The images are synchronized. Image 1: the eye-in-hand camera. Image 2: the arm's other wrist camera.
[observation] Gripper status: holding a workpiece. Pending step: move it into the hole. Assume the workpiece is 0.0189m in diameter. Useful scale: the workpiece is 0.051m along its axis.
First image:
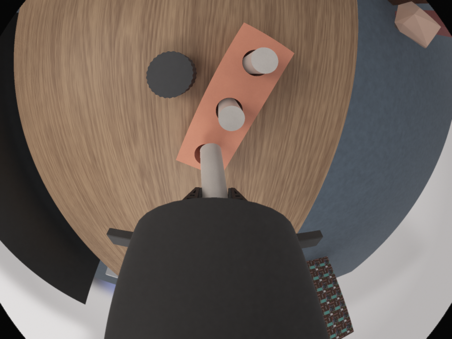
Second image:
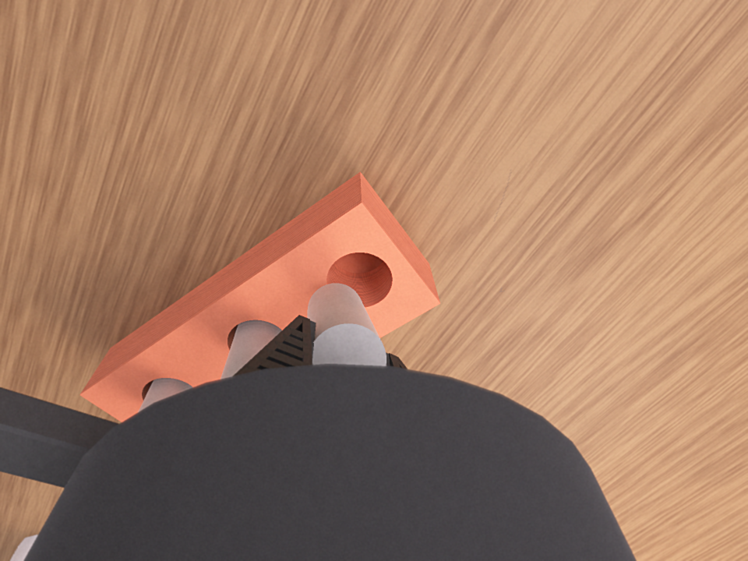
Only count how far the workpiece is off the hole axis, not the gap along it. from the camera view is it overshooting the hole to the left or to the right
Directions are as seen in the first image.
to the right

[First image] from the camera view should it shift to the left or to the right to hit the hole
to the left

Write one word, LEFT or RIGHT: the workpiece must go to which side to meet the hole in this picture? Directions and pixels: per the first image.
LEFT

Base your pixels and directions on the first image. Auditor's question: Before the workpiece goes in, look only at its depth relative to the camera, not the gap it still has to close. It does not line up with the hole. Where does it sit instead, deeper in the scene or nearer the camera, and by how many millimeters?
Nearer the camera, 9.7 mm

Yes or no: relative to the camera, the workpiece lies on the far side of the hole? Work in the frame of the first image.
No

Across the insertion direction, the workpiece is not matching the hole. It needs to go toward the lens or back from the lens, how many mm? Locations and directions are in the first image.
Back from the lens, 9.7 mm.

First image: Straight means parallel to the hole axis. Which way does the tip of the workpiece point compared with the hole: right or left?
Left

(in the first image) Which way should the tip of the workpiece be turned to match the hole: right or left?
Right

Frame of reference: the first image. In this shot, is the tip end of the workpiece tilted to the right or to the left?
It's tilted to the left.

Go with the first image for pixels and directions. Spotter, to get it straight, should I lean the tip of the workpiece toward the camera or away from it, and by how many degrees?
Away from the camera, 21.1°

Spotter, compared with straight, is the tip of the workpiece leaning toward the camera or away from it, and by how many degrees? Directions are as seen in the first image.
Toward the camera, 21.1°
